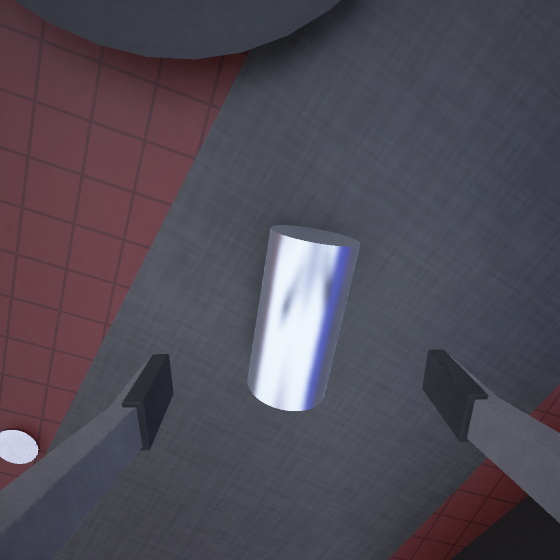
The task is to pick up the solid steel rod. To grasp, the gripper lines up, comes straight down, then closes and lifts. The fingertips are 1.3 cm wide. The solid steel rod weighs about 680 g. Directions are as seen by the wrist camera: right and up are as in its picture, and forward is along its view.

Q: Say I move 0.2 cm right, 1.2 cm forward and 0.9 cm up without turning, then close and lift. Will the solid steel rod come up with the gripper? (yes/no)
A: no

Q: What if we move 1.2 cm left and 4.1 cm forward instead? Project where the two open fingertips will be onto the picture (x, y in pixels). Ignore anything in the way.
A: (175, 349) and (361, 346)

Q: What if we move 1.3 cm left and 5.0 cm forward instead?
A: (179, 345) and (356, 342)

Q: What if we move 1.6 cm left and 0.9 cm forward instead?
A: (135, 367) and (370, 362)

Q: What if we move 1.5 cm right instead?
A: (215, 374) and (467, 369)

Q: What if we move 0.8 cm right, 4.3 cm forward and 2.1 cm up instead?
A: (218, 303) and (402, 301)

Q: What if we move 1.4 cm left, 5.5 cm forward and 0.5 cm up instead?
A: (179, 334) and (351, 332)

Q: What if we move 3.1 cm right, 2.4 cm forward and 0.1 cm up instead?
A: (265, 356) and (473, 353)
